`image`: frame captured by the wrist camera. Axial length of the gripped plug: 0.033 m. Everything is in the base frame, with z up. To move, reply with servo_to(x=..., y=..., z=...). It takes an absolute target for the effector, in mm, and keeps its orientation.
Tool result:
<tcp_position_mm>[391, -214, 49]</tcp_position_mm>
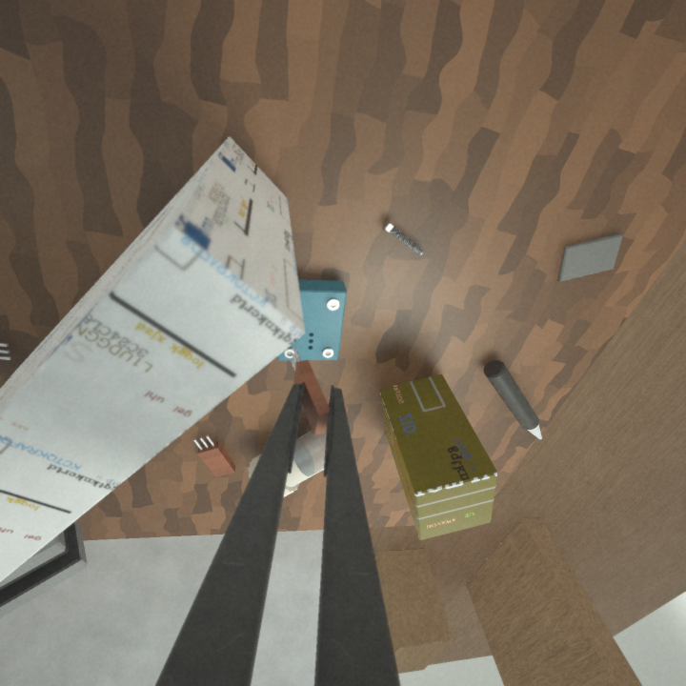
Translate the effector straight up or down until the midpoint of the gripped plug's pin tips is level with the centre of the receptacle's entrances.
servo_to(x=391, y=-214, z=30)
